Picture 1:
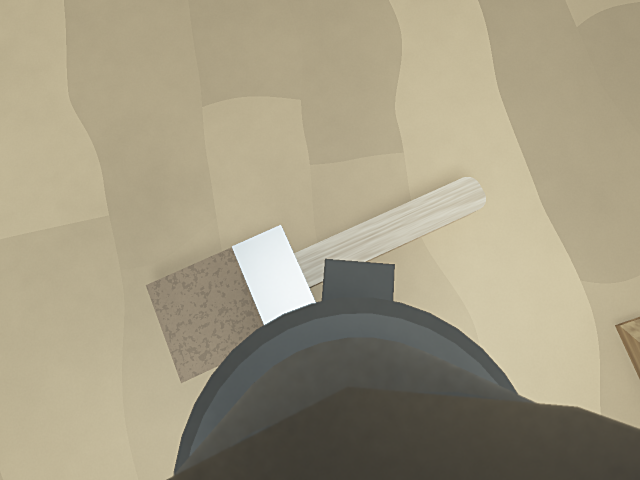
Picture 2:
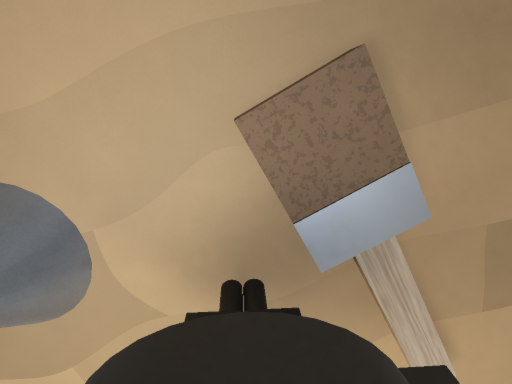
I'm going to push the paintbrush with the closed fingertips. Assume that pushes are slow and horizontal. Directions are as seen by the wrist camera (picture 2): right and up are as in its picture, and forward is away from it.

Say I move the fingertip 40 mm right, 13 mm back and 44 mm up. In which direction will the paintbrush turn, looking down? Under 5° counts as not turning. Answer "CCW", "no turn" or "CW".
CW

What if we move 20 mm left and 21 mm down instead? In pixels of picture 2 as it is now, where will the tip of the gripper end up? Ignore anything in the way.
(198, 337)

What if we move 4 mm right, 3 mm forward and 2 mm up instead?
(252, 283)

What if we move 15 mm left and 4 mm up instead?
(208, 281)
